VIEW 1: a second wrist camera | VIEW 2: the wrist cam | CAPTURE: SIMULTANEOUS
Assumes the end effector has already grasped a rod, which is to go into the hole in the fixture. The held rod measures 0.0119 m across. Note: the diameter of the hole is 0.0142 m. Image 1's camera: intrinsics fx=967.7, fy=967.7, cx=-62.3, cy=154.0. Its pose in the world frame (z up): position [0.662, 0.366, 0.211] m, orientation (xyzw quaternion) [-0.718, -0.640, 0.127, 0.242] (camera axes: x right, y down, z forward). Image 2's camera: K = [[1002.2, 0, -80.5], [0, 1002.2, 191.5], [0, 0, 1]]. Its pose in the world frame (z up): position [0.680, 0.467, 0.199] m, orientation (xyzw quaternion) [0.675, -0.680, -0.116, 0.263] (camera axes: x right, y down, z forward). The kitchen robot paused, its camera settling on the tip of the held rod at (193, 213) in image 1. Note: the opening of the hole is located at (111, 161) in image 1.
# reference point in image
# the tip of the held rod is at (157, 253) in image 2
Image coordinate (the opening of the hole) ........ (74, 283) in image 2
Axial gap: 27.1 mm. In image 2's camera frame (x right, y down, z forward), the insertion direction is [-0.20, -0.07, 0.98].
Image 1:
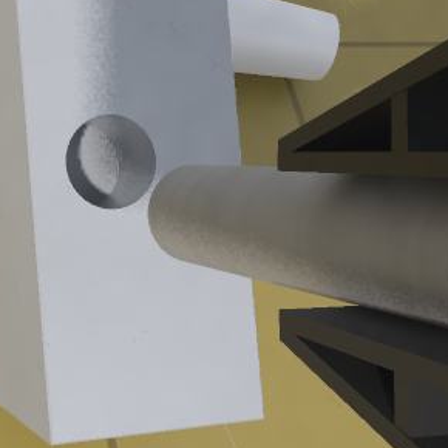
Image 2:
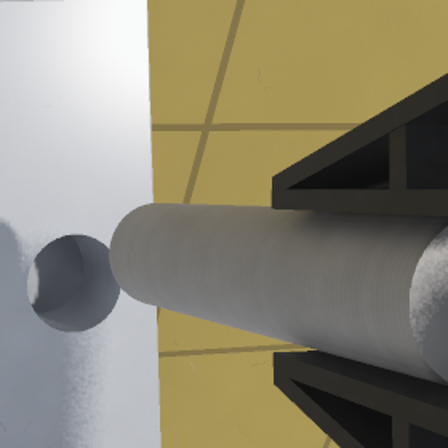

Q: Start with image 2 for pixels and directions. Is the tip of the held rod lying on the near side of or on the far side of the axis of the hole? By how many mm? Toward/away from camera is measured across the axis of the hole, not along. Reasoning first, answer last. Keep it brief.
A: Image 2: tip at (157, 253), hole at (74, 283)
Image 1: tip at (193, 213), hole at (111, 161)
Let g be the gap along the axis, d the offset away from image 2's camera, and s the offset downward in image 2
s ≈ -7.2 mm
In image 2 it looks 7.3 mm out along the axis: 0.38 g + 0.92 d + 0.06 s = 7.3
In image 1 it looks 8.8 mm out along the axis: 0.36 g - 0.83 d + 0.44 s = 8.8
Solving: g = 27.0 mm, d = -2.7 mm
Answer: near side, 2.7 mm

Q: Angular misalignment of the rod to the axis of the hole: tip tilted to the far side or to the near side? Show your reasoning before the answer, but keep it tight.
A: If it were straight, the rod would be seen about 26° from end-on
It's seen about 25° from end-on
Its rear end leans 26 - 25 = 1° to the near side, so its tip points to the far side
Answer: far side

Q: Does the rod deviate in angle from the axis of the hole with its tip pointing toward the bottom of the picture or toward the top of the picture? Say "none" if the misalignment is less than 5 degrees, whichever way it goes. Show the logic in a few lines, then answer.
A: Tip at (157, 253)
30 mm back along its center line: (303, 275)
If it were straight, that would be at (306, 297)
The difference has a component of 19.5 px toward the top of the picture
At about 11.51 px/mm, that's 19.5 / 11.51 = 1.7 mm
Its rear end leans asin(1.7 / 30) = 3° that way, so its tip points toward the bottom of the picture
Answer: none

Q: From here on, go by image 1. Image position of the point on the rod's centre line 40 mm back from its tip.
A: (418, 244)

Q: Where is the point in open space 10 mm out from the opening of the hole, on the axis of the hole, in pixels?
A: (137, 157)

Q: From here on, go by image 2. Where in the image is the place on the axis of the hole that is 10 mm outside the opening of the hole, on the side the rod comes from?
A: (101, 295)

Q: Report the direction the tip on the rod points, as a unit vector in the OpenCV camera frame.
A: [-0.19, 0.00, 0.98]

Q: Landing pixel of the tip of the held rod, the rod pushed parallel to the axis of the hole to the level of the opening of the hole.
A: (75, 229)

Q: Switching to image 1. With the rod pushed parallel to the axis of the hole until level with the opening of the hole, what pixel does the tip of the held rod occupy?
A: (113, 213)

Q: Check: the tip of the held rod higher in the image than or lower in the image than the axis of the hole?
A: lower

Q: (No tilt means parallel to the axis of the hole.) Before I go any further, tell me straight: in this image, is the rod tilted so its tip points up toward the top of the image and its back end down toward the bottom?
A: Yes
